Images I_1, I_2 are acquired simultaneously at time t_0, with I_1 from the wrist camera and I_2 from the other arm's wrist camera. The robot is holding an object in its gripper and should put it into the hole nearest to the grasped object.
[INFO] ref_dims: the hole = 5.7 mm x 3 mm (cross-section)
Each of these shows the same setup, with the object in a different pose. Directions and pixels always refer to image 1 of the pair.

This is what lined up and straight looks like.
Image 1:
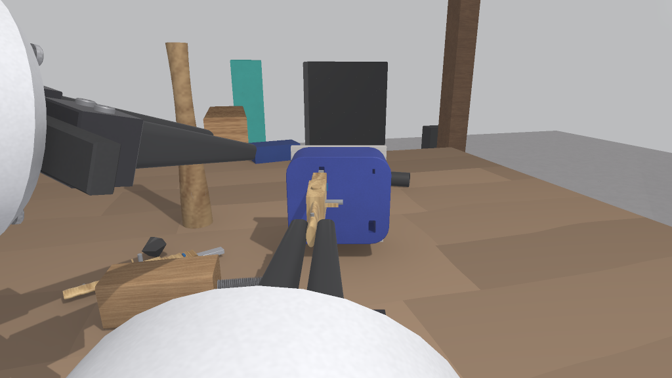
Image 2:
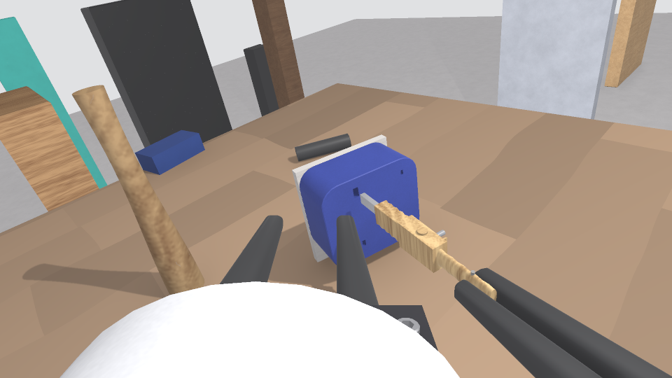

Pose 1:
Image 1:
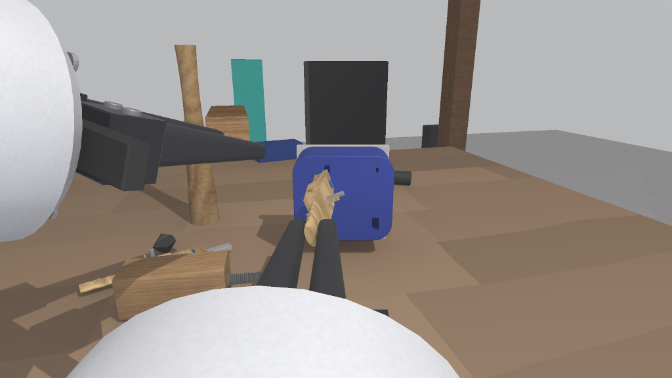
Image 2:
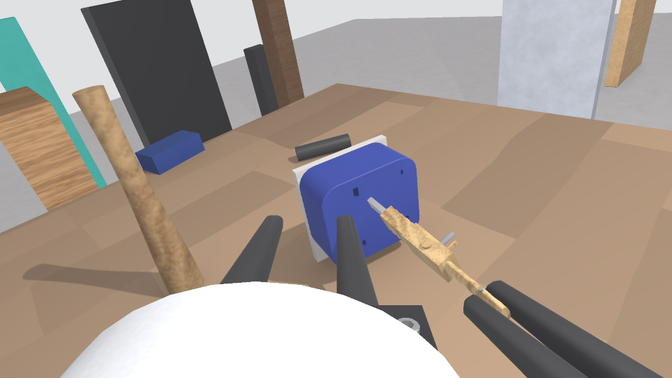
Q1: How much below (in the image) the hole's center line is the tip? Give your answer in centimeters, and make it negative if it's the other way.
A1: -0.13
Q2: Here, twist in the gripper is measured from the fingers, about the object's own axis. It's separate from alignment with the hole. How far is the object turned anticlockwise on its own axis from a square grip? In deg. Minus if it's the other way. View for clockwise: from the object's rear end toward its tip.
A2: 22
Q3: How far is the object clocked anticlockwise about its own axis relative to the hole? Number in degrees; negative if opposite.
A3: 22
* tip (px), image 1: [326, 174]
